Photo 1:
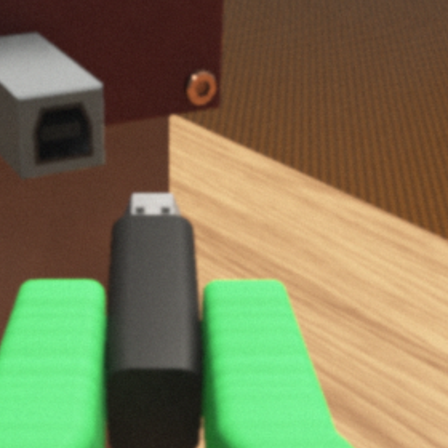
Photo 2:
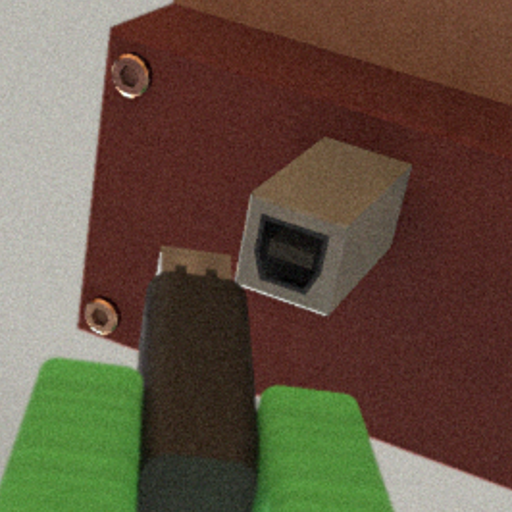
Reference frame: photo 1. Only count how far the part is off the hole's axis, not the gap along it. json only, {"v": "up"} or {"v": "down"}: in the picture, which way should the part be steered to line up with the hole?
{"v": "up"}
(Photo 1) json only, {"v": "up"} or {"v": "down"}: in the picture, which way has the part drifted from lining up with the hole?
{"v": "down"}
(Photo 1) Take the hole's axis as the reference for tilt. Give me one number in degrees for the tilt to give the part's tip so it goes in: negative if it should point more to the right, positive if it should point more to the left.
+25.1°
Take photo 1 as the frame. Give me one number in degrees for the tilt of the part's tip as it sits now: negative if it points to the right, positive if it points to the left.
-25.1°
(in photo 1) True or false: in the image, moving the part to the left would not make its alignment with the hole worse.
True
